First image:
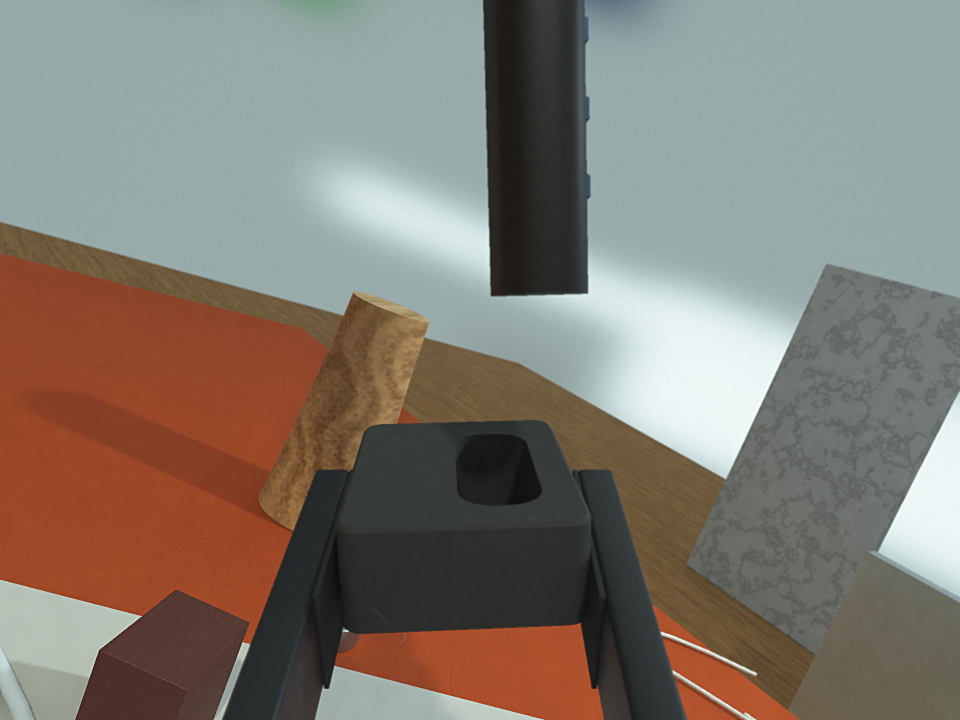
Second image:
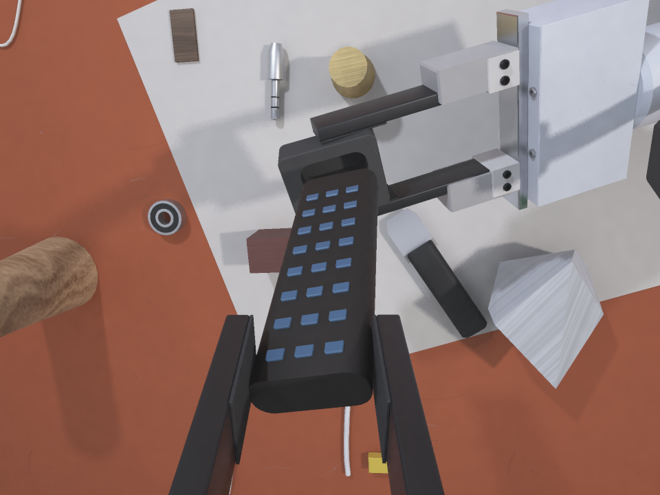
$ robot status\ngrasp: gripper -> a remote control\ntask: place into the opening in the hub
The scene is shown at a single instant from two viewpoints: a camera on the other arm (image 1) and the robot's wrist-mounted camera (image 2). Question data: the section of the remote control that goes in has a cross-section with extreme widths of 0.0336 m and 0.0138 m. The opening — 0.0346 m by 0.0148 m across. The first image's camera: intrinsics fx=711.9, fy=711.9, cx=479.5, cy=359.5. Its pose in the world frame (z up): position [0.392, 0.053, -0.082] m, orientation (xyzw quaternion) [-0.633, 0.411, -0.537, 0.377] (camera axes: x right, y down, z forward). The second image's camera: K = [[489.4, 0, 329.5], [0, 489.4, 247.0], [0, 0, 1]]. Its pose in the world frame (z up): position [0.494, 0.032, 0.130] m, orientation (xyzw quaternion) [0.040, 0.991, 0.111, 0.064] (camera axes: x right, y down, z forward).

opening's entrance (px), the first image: (494, 465)
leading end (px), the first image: (534, 295)
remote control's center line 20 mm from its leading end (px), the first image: (532, 178)
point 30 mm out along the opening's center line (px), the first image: (494, 308)
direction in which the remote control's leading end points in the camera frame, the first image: [0.03, 1.00, 0.09]
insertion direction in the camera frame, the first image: [0.01, 0.97, 0.24]
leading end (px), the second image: (340, 187)
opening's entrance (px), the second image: (334, 171)
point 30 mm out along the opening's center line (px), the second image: (338, 199)
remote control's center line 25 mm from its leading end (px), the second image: (335, 218)
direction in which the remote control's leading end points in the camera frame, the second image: [0.09, -0.59, 0.80]
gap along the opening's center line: 0.033 m
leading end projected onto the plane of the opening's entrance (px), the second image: (335, 157)
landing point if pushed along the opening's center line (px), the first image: (533, 469)
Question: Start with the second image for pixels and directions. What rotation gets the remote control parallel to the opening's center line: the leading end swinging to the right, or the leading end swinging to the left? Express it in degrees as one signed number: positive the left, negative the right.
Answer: 9
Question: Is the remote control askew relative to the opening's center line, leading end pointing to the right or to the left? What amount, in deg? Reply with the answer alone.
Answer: right, 9 degrees
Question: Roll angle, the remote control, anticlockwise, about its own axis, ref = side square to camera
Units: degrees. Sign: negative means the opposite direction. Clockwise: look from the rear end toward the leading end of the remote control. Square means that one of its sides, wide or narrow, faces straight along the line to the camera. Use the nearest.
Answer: 23
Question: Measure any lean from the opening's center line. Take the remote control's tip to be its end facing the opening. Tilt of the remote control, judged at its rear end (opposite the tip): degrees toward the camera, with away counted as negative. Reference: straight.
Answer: -2°
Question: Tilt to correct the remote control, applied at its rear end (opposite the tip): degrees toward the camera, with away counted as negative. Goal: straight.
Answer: 2°
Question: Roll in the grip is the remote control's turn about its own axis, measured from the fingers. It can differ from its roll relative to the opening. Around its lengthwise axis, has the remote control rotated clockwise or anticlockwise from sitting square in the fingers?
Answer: anticlockwise
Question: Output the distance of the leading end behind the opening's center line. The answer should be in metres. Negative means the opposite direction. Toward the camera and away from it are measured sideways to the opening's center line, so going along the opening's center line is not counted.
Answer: -0.007
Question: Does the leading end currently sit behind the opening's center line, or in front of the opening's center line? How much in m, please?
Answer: in front, 0.007 m
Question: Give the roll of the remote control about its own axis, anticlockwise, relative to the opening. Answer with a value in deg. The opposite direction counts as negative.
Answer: 1
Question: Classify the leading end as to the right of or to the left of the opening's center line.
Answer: right
